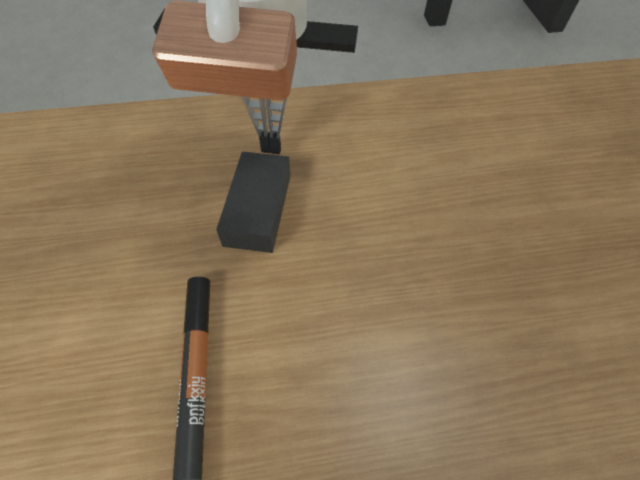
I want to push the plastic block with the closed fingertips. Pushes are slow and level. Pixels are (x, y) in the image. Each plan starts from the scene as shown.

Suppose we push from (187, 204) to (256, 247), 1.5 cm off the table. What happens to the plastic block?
It slides, and turns counterclockwise by about 35° (seen from above).

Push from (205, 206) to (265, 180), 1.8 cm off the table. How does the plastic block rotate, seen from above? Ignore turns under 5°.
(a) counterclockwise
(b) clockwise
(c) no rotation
b

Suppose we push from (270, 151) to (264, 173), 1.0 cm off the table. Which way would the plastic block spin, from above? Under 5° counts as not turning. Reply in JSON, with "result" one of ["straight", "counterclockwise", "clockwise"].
{"result": "straight"}

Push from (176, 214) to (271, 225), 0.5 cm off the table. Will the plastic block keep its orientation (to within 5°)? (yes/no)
no

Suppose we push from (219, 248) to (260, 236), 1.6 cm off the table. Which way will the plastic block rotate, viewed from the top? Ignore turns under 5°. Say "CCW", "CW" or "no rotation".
CCW

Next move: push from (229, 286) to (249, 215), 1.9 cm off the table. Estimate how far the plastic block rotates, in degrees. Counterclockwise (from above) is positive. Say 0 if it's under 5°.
0

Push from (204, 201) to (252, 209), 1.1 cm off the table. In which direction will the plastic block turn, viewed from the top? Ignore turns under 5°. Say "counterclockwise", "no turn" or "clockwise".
counterclockwise

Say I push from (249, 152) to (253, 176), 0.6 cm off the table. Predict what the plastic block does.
It slides along with almost no turn.
